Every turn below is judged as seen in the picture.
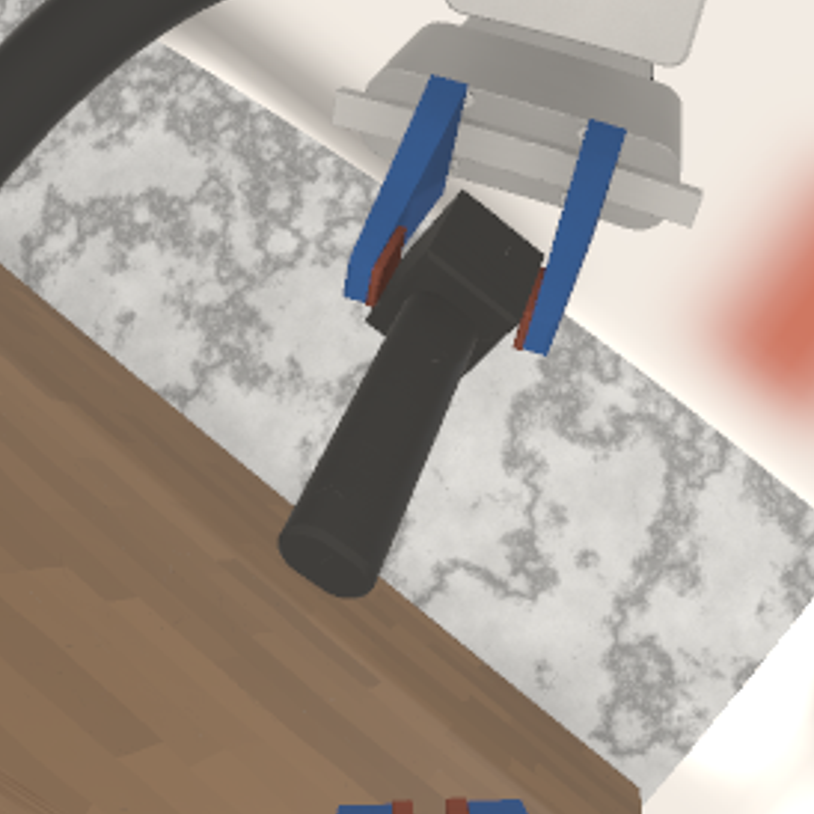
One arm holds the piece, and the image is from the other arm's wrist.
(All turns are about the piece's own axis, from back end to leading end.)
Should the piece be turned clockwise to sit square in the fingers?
no
